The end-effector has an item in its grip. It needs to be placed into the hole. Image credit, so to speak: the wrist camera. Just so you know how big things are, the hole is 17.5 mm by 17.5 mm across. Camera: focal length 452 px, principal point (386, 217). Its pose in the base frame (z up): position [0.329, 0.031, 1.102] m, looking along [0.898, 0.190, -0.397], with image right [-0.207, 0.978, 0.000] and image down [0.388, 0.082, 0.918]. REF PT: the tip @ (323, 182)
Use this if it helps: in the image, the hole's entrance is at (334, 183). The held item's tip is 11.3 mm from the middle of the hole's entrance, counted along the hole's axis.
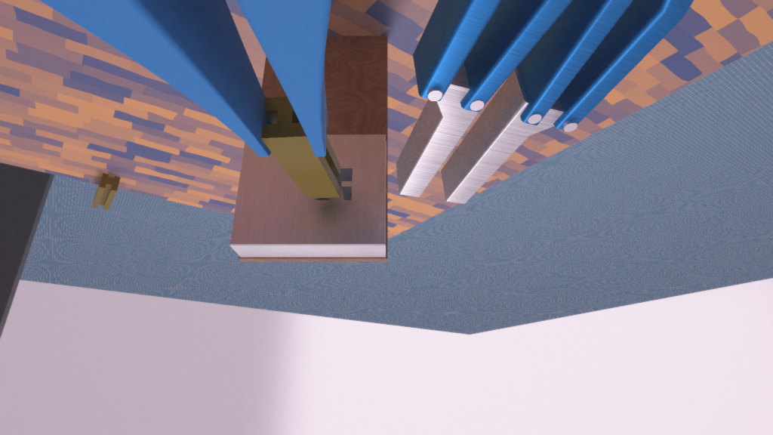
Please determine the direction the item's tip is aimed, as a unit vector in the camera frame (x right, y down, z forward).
[0.09, 0.29, 0.95]

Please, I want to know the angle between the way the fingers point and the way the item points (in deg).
5 degrees

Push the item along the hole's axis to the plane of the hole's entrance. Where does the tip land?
(326, 193)

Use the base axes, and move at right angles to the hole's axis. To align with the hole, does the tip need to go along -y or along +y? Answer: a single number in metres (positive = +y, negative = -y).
0.0032

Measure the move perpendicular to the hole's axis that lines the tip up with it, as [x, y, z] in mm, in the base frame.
[-0.7, 3.2, -5.0]

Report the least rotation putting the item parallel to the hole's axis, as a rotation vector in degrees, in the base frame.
[1, -6, -5]

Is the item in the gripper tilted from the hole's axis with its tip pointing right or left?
Right

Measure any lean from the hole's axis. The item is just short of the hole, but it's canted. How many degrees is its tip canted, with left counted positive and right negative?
-6°

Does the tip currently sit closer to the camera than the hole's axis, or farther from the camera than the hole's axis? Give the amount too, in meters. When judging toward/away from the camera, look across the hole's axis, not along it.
Closer, 0.0040 m

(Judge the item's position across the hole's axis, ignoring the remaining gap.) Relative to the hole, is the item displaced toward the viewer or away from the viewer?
Toward the viewer

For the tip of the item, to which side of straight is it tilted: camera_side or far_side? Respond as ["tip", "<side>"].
["tip", "far_side"]

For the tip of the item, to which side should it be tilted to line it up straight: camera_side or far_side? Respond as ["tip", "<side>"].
["tip", "camera_side"]

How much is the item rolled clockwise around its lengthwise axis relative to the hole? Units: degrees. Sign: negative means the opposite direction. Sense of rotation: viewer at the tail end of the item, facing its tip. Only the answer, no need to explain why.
0
